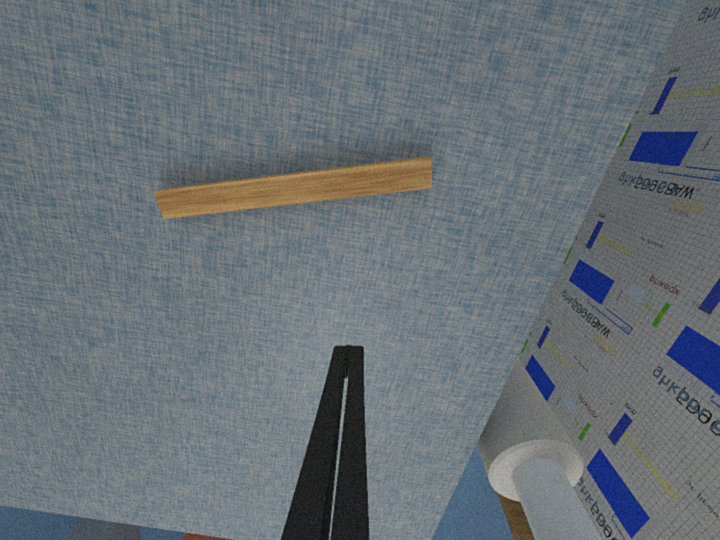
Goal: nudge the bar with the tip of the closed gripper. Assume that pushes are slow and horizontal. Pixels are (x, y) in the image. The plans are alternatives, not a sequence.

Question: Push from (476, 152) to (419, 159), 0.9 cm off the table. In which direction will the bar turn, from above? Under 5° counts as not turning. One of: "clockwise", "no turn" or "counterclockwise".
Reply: no turn

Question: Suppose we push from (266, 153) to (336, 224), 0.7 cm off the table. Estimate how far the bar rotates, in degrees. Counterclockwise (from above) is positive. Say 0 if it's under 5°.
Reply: -9

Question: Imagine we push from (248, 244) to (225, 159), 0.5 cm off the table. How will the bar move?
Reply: It slides, and turns clockwise by about 20° (seen from above).

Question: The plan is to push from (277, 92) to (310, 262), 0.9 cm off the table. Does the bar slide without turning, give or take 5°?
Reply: No

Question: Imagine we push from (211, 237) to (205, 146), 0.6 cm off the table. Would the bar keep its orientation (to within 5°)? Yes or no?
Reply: No

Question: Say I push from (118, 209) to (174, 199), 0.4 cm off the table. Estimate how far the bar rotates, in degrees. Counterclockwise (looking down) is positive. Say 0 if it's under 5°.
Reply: 0

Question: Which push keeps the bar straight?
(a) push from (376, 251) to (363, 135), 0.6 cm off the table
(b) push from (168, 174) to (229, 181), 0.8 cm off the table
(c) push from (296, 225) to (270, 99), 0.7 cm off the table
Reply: (b)

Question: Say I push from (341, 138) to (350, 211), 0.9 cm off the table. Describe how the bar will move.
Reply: It slides, and turns clockwise by about 20° (seen from above).
